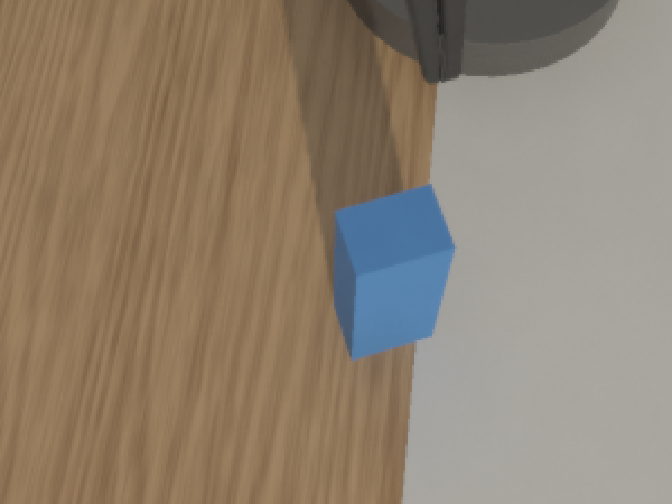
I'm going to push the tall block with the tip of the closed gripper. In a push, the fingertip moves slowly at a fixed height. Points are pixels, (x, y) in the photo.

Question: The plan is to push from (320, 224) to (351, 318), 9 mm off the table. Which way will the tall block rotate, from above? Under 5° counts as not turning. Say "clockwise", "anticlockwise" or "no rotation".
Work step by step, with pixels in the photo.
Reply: In the photo, it goes mostly down.
The center of mass is at (388, 279). Projected to the push's height, it's at (383, 312).
The push's line passes left of the center of mass.
Pushing down, left of the center of mass, turns it counterclockwise.
Answer: anticlockwise
